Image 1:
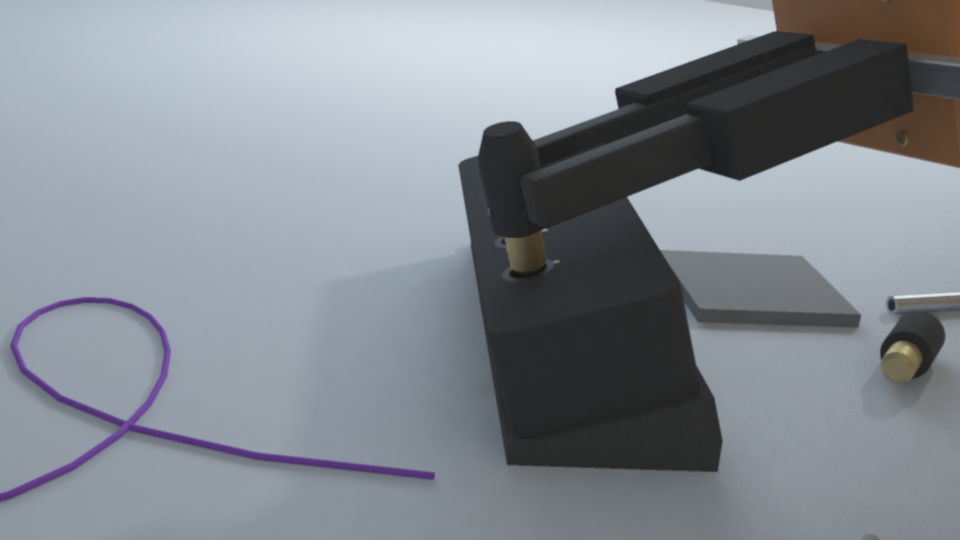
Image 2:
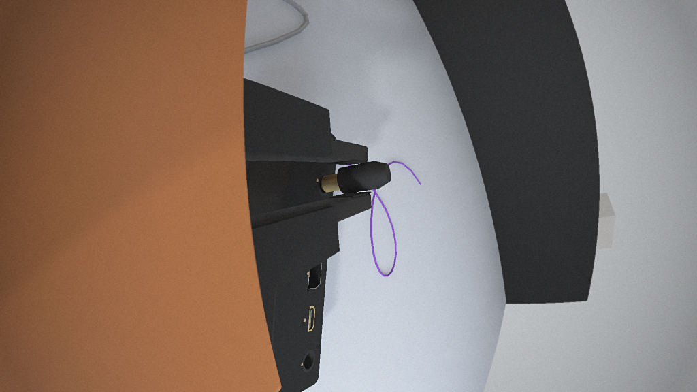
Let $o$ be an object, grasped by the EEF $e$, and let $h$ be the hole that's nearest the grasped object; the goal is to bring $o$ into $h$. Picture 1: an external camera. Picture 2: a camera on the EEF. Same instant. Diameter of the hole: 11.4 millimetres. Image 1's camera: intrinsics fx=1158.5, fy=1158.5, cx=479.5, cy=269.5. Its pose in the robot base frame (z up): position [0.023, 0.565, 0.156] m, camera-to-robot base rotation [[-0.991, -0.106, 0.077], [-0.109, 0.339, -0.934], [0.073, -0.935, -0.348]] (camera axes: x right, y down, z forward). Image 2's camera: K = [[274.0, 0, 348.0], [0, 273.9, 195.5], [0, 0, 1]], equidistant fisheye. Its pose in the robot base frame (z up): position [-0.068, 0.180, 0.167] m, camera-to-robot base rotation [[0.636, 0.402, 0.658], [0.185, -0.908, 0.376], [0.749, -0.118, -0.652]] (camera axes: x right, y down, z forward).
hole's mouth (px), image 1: (528, 270)
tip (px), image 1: (529, 267)
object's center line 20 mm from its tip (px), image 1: (517, 205)
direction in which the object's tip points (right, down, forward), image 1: [0.19, 0.87, 0.45]
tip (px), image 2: (323, 184)
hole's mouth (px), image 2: (323, 184)
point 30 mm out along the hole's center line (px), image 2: (367, 181)
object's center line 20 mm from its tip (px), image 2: (351, 179)
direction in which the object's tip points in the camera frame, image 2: [-0.90, 0.14, 0.41]
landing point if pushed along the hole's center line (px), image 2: (323, 184)
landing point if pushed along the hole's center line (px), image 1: (529, 269)
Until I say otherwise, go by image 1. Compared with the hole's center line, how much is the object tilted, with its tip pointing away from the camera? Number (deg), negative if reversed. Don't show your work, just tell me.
6
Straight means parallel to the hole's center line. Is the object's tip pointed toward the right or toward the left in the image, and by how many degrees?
Toward the left, 2°
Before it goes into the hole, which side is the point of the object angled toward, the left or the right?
It's angled toward the left.
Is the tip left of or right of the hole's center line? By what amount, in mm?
0.6 mm right
